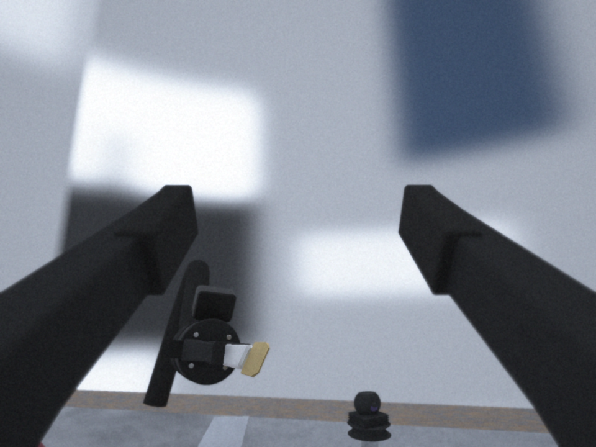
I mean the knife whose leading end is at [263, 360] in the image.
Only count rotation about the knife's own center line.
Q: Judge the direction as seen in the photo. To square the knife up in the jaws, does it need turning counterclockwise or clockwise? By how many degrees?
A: Counterclockwise, 21°
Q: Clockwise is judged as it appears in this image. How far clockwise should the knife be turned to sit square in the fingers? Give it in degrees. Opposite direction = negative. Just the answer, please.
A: -21
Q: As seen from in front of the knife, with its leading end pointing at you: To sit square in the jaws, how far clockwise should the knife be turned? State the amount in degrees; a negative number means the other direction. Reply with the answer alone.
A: -21
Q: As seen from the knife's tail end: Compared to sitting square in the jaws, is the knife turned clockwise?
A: No
